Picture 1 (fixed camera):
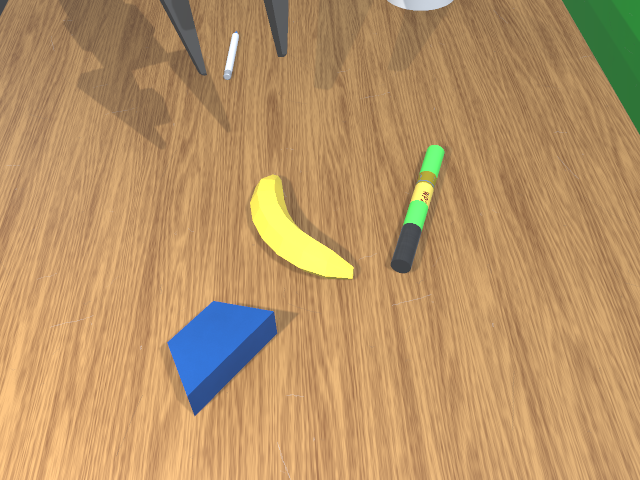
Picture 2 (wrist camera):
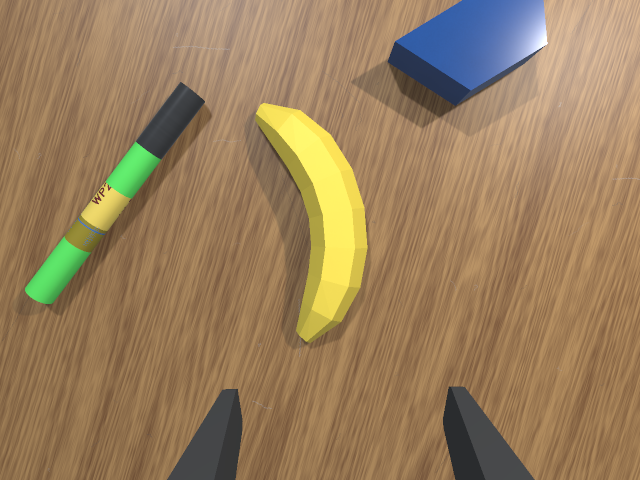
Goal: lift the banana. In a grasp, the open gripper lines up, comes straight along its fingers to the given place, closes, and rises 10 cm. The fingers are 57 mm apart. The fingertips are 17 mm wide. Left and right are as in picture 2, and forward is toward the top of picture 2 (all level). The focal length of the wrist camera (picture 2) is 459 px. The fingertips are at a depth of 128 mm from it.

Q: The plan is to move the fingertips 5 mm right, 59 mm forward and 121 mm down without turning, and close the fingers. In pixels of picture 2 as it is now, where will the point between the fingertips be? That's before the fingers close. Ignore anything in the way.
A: (342, 212)

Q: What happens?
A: It's held firmly, and lifts cleanly.

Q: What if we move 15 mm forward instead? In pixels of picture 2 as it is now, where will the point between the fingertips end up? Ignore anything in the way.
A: (342, 348)

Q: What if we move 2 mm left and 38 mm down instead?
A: (334, 365)
